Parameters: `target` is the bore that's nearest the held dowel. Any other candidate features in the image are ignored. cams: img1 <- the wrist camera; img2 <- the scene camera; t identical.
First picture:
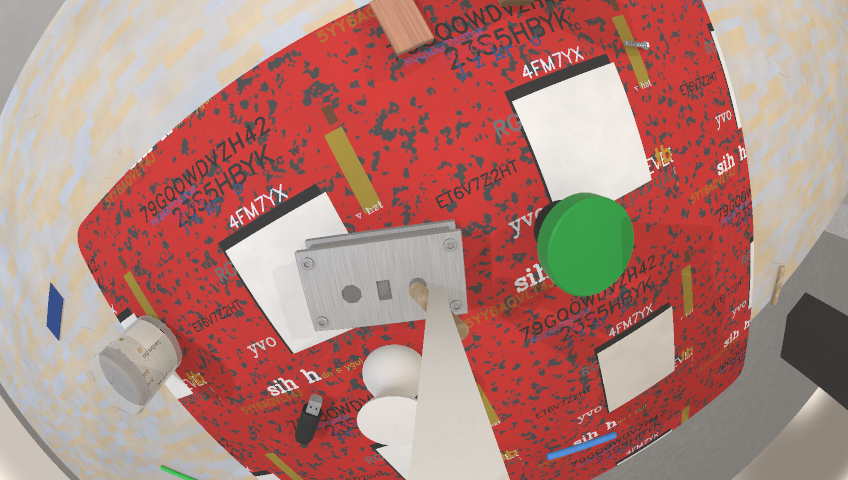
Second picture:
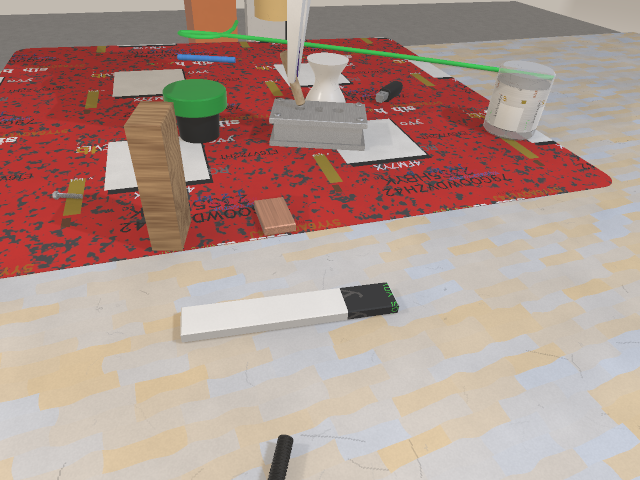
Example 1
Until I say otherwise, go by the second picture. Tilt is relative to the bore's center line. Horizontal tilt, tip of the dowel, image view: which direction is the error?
Right
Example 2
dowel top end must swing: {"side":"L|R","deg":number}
{"side":"R","deg":20}
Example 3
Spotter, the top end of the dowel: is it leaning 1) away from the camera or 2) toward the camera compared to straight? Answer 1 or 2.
1
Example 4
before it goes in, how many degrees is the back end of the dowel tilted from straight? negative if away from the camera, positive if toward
-4°
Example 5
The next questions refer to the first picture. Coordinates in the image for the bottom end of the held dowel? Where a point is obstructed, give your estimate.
(415, 288)
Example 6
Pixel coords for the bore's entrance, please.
(417, 285)
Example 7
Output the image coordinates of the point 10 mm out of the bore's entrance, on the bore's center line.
(418, 295)
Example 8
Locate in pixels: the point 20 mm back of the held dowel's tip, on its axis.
(434, 308)
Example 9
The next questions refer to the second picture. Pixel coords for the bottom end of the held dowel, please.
(301, 104)
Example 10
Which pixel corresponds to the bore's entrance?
(299, 108)
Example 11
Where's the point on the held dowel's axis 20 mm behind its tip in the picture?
(293, 79)
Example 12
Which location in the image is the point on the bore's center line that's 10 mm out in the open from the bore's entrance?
(300, 96)
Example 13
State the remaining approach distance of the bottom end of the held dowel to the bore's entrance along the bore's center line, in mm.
3 mm
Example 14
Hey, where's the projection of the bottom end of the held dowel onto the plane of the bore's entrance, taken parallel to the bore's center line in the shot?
(301, 108)
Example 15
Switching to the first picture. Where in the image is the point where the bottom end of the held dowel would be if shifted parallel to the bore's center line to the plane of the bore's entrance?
(415, 285)
